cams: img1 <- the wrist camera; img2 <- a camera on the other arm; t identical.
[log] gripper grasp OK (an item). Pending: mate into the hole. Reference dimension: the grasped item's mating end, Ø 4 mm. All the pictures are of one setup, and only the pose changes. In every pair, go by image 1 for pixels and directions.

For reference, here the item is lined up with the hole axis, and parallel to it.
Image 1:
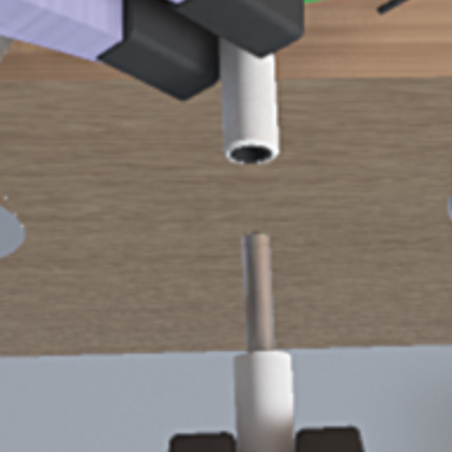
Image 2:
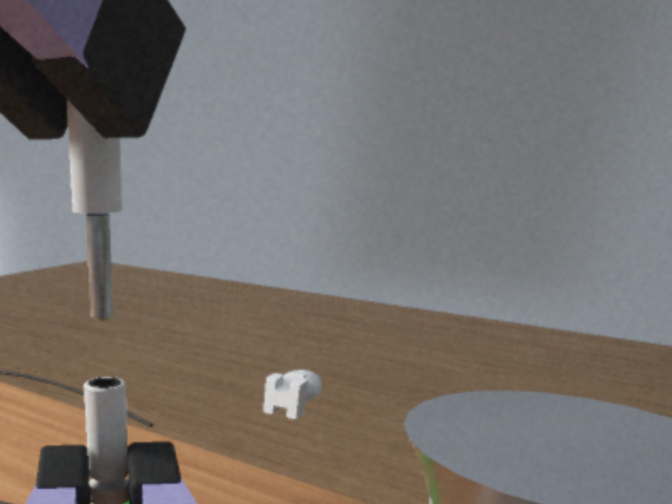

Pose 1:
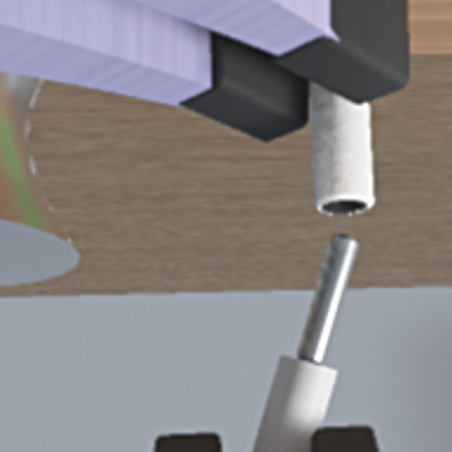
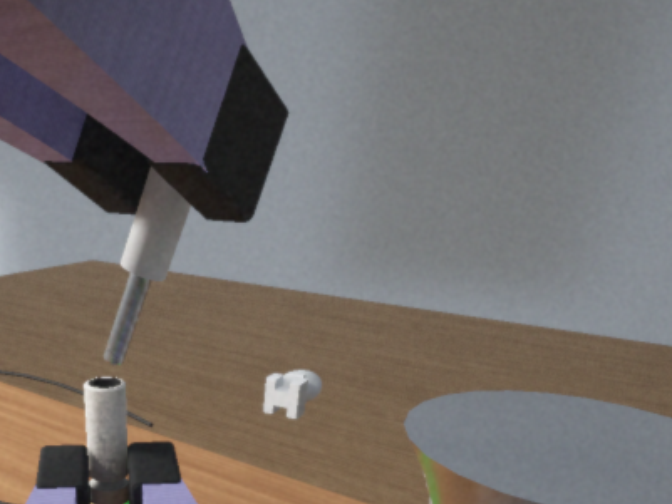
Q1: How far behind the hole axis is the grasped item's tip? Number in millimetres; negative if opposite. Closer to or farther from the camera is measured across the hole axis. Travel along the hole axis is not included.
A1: 2.7

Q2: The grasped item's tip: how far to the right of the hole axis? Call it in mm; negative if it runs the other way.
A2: 0.0

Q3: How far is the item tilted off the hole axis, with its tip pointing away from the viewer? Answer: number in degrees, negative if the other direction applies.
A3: -6
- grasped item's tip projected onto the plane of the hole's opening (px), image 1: (344, 212)
